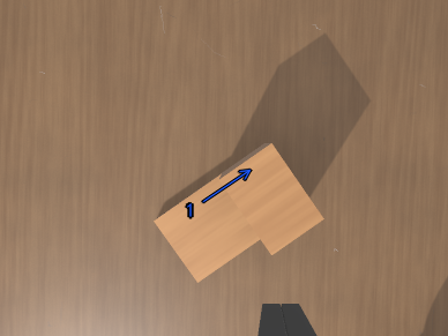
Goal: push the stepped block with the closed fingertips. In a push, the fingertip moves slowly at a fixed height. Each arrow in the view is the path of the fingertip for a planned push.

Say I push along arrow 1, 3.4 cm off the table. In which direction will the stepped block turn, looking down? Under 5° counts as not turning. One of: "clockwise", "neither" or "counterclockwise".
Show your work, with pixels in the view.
The push goes from (203, 201) to (249, 170).
In the view, it goes mostly right.
The center of mass is at (254, 201).
The push's line passes above the center of mass.
Pushing right, above the center of mass, turns it clockwise.
Answer: clockwise
